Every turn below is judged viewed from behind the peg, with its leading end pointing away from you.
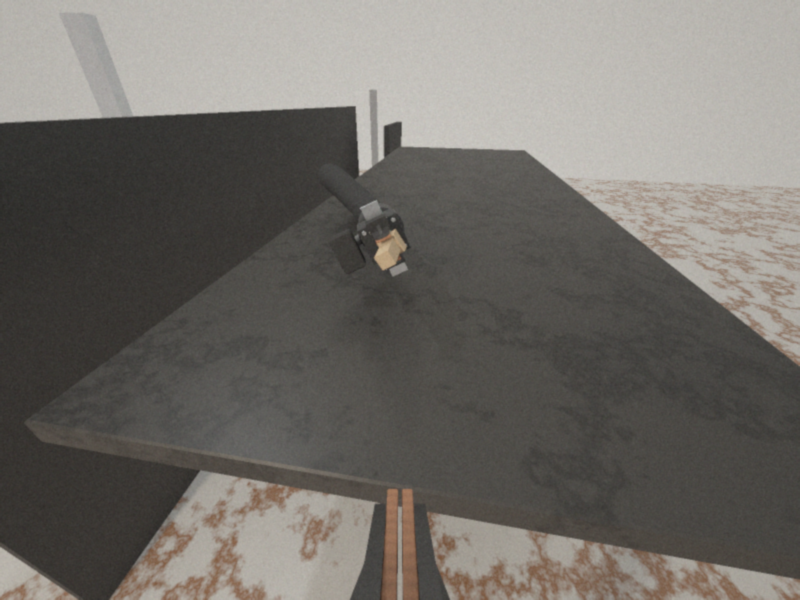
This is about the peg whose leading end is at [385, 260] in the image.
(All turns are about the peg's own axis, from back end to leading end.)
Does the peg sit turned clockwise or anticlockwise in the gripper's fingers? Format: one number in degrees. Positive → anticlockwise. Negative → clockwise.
-7
